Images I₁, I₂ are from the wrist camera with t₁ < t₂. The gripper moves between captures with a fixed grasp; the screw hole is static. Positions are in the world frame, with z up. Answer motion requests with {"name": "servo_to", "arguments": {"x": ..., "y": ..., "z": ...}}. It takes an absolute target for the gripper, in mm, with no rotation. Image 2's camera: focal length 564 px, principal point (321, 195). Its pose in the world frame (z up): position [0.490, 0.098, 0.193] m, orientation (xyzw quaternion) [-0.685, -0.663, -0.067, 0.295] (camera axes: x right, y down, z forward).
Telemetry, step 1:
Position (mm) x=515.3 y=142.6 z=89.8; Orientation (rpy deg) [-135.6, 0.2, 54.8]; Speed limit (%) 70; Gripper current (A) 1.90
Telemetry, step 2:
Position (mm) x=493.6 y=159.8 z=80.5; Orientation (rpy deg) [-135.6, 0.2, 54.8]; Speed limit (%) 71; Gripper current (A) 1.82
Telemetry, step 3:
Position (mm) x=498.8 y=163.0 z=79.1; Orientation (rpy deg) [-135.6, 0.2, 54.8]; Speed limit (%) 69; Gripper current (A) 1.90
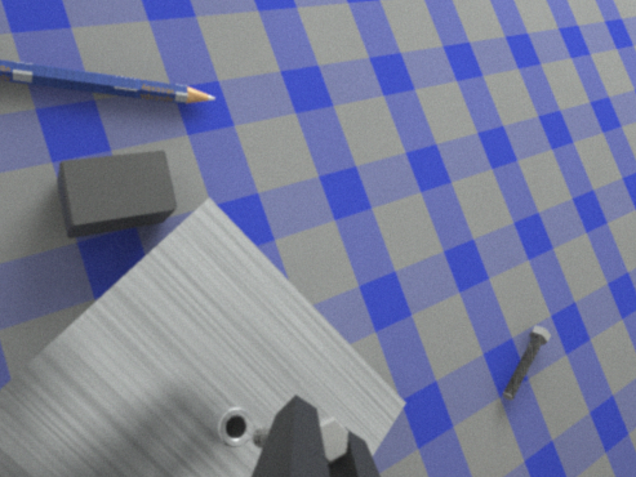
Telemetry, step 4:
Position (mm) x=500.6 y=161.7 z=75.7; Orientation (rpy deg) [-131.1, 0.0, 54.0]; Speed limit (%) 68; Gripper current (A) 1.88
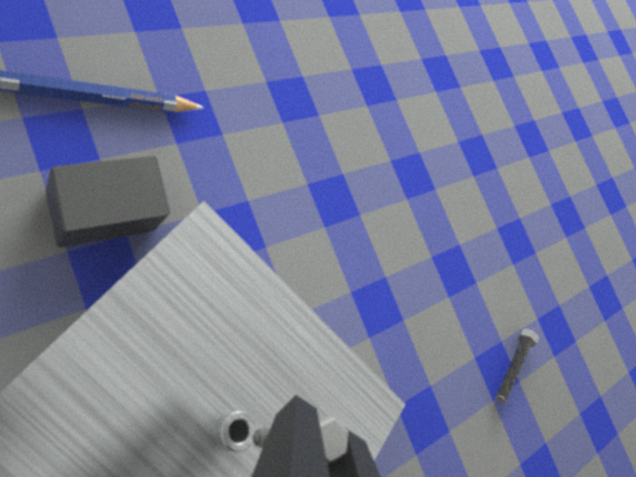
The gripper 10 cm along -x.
{"name": "servo_to", "arguments": {"x": 400.6, "y": 161.7, "z": 75.7}}
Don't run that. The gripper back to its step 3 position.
{"name": "servo_to", "arguments": {"x": 498.8, "y": 163.0, "z": 79.1}}
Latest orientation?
[-131.1, 0.0, 54.0]
